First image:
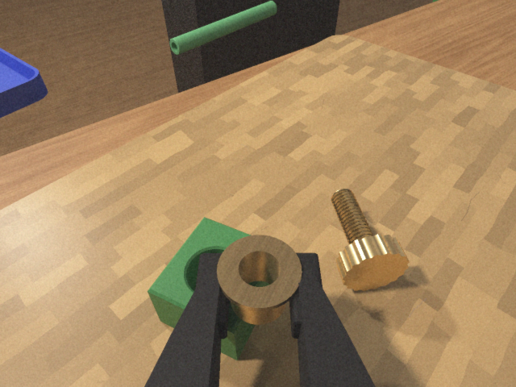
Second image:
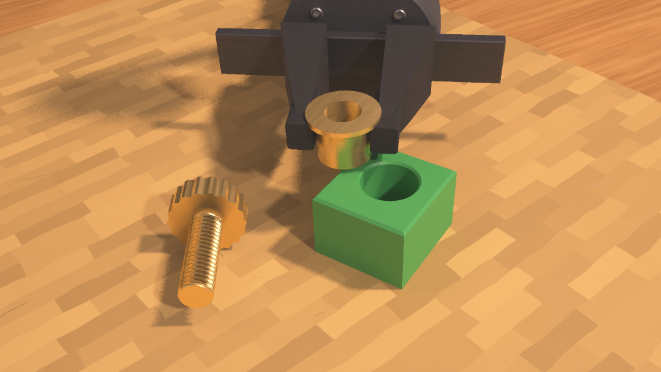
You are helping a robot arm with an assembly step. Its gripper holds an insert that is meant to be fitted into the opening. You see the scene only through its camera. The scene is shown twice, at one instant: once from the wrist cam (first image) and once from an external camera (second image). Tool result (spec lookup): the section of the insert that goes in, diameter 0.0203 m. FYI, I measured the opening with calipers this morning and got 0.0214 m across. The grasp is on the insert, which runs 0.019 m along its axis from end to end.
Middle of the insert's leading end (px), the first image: x=258, y=297
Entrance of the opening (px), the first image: x=213, y=270
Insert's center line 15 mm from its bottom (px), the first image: x=259, y=274
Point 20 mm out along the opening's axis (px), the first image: x=208, y=239
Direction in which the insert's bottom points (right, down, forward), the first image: [-0.01, 0.72, 0.70]
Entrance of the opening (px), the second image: x=389, y=180
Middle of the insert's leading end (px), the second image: x=345, y=152
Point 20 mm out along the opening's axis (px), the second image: x=390, y=134
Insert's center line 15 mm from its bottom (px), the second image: x=343, y=119
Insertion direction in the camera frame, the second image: [0.04, 0.77, 0.63]
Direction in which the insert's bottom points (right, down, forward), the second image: [0.05, 0.76, 0.64]
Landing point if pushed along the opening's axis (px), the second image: x=345, y=157
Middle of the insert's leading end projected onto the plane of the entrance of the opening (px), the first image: x=258, y=300
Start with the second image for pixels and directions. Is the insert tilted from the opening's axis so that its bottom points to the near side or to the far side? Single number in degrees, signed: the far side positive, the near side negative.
+0.8
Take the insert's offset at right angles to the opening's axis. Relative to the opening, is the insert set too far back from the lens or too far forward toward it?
Too far back from the lens, 14 mm.
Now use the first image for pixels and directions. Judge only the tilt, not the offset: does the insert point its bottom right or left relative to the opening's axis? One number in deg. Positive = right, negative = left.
-1.0
